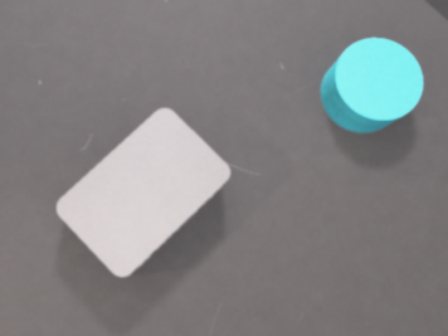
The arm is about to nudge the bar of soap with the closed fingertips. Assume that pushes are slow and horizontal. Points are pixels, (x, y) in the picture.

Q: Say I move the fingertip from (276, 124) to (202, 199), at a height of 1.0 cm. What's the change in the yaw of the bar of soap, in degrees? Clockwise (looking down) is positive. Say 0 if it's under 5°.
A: 12
